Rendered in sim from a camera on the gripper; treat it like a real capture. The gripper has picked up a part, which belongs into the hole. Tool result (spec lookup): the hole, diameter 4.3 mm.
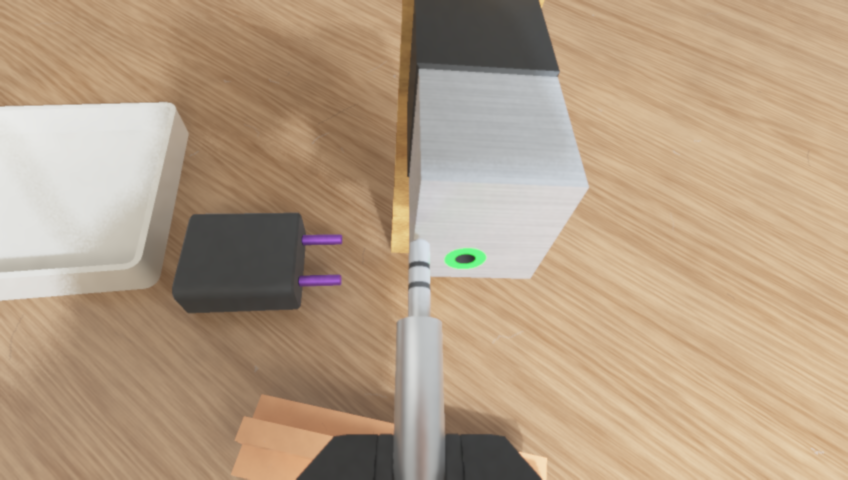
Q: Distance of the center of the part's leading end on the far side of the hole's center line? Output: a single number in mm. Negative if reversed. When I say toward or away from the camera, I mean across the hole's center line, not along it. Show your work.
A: Tip at (419, 242), hole at (465, 258)
Gap along the axis ≈ 3.4 mm
Pushed straight in, it lands at (419, 225)
Its miss has a component of 35.0 px nearer to the camera
Scale that way ≈ 2.86 px/mm
Offset = 35.0 / 2.86 = 12.2 mm
Answer: -12.2
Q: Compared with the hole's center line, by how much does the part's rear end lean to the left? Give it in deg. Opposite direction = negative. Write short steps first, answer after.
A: Tip at (419, 242)
30 mm back along its center line: (419, 437)
If it were straight, that would be at (422, 435)
The difference has a component of 4.2 px to the left
At about 7.43 px/mm, that's 4.2 / 7.43 = 0.6 mm
Its rear end leans asin(0.6 / 30) = 1° that way, so its tip points to the right
Answer: 1
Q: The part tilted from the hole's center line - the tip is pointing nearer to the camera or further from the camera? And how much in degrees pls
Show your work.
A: If it were straight, the part would be seen about 58° from end-on
It's seen about 62° from end-on
Its rear end leans 62 - 58 = 4° further from the camera, so its tip points nearer to the camera
Answer: 4 deg nearer
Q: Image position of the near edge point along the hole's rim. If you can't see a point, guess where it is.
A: (465, 253)
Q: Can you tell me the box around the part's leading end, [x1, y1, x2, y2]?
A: [412, 239, 426, 245]
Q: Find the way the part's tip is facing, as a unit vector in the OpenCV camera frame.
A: [0.00, -0.89, 0.46]
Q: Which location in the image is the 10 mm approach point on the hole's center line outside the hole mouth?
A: (469, 306)
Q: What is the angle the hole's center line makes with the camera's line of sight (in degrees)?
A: 60
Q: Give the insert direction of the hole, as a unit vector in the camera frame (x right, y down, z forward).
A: [-0.01, -0.85, 0.53]
